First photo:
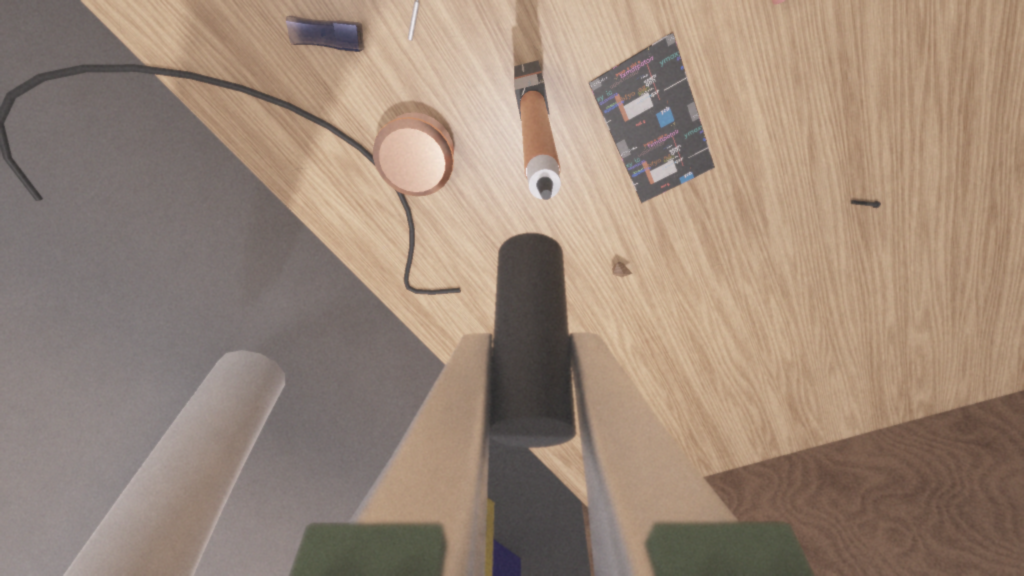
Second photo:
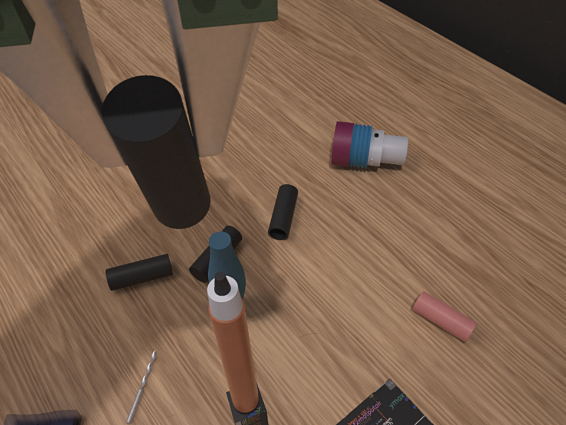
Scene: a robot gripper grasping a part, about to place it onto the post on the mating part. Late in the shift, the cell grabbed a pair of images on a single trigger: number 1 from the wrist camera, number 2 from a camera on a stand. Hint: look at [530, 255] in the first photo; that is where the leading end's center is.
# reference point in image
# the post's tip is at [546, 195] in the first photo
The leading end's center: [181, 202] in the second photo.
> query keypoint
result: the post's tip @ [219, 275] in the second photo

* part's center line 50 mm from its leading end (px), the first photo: [531, 430]
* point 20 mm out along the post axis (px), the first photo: [550, 221]
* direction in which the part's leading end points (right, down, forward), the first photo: [0.02, -0.79, 0.62]
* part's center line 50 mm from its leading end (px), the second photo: [142, 108]
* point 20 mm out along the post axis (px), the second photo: [213, 244]
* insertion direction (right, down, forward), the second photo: [0.02, 0.63, 0.77]
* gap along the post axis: 42.4 mm
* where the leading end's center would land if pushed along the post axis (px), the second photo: [200, 275]
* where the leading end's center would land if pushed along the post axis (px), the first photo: [526, 191]
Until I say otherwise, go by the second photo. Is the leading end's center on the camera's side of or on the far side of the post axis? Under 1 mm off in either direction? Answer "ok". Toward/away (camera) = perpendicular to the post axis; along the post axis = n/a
far side
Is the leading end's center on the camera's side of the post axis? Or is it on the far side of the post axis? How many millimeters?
far side, 2.4 mm
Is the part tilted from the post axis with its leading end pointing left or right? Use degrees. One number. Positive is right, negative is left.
3
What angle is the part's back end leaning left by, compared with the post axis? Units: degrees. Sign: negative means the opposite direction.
3
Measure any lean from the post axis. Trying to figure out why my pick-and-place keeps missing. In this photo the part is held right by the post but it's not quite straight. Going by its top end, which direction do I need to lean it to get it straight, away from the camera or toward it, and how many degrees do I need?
Away from the camera, 14°
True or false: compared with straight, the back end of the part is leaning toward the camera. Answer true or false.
true
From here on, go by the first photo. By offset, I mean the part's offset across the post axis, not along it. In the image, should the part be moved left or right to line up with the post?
Right
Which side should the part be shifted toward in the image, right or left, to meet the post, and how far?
Right, 7.0 mm
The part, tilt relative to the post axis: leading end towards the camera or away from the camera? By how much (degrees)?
towards, 15°
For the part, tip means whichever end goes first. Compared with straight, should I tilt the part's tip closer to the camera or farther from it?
Farther from the camera.
